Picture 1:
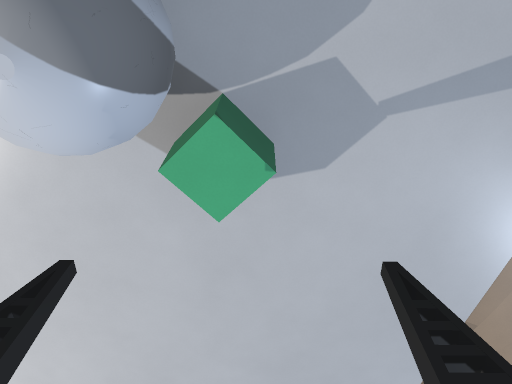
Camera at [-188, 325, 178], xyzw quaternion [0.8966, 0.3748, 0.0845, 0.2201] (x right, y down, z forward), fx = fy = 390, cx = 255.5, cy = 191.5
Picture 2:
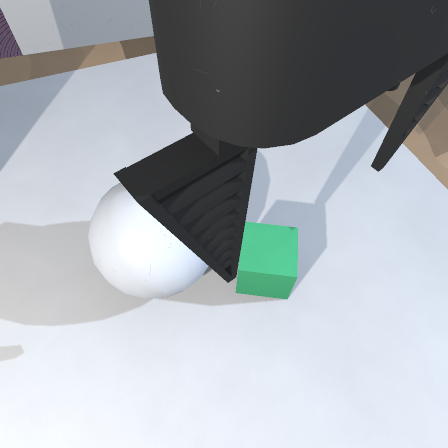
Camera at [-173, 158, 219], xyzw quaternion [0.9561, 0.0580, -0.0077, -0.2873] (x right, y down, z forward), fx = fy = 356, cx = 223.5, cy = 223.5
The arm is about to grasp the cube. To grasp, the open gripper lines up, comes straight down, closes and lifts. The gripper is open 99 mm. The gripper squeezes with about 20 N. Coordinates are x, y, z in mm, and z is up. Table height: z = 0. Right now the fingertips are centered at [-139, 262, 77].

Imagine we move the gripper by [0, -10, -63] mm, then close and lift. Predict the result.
It slips out as the fingers close.

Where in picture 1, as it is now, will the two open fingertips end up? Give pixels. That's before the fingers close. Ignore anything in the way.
[119, 195] and [327, 196]
